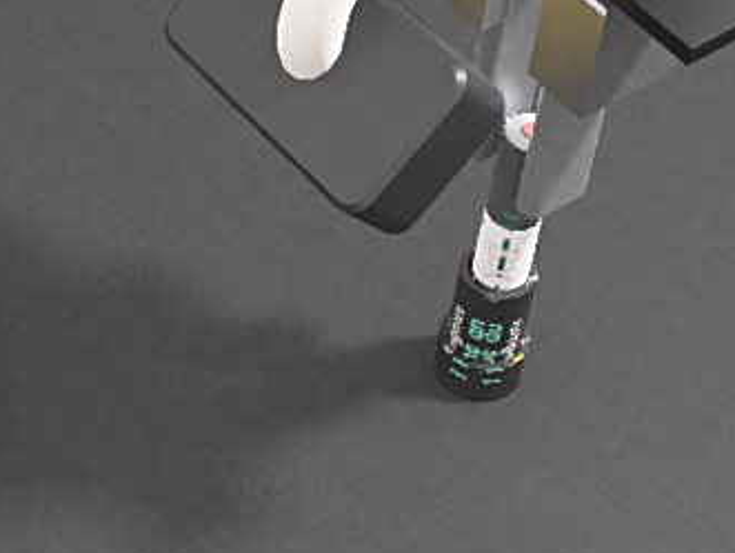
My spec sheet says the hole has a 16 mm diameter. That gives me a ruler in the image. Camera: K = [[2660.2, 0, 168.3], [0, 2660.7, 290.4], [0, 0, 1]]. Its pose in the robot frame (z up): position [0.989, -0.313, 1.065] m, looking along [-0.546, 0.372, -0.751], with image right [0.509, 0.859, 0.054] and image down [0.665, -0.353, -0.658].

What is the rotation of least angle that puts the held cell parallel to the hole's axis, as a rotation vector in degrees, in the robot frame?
[0, 0, 0]
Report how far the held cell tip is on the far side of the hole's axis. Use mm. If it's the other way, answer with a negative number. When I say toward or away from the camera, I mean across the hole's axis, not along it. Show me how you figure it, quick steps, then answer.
Tip at (500, 269), hole at (499, 268)
Gap along the axis ≈ 0.2 mm
Pushed straight in, it lands at (500, 270)
Its miss has a component of 1.9 px nearer to the camera
Scale that way ≈ 2.87 px/mm
Offset = 1.9 / 2.87 = 0.7 mm
=> -0.7
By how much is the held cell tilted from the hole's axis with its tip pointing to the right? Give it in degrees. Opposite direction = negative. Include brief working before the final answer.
Tip at (500, 269)
50 mm back along its center line: (531, 132)
If it were straight, that would be at (531, 132)
The difference has a component of 0.2 px to the right
At about 4.18 px/mm, that's 0.2 / 4.18 = 0.0 mm
Its top leans asin(0.0 / 50) = 0° that way
=> 0
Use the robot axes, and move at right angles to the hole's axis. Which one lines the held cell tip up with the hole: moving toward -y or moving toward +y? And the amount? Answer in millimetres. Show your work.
Move to the right ≈ -0.4 mm, along [0.70, 0.71, 0.00]
Move further from the camera ≈ 0.7 mm, along [-0.71, 0.70, 0.00]
y: -0.4 × 0.71 + 0.7 × 0.7 = 0.2 mm
=> +y, 0.2 mm
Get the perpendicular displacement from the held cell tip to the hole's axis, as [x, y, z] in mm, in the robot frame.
[-0.7, 0.2, 0.0]
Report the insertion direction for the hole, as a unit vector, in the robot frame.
[0.00, 0.00, -1.00]
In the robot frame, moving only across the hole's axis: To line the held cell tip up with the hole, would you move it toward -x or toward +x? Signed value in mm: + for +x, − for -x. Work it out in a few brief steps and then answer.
Move to the right ≈ -0.4 mm, along [0.70, 0.71, 0.00]
Move further from the camera ≈ 0.7 mm, along [-0.71, 0.70, 0.00]
x: -0.4 × 0.7 + 0.7 × -0.71 = -0.8 mm
=> -0.8
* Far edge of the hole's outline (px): (504, 245)
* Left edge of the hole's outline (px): (468, 261)
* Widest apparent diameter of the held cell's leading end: 56 px
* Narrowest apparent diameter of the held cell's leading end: 41 px
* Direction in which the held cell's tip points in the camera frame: [-0.06, 0.66, 0.75]
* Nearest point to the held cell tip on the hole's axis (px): (499, 267)
